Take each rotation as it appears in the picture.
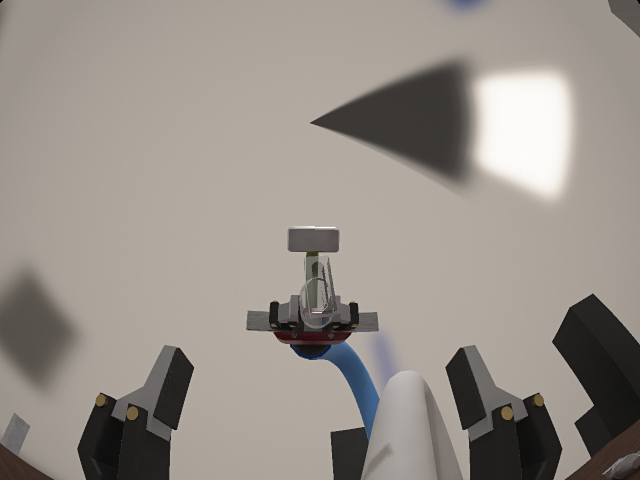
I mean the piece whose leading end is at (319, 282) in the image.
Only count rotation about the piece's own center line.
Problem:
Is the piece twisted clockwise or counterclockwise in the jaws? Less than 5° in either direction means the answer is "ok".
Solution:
Counterclockwise

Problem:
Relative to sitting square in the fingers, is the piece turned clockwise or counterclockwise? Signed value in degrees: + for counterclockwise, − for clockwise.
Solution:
+6
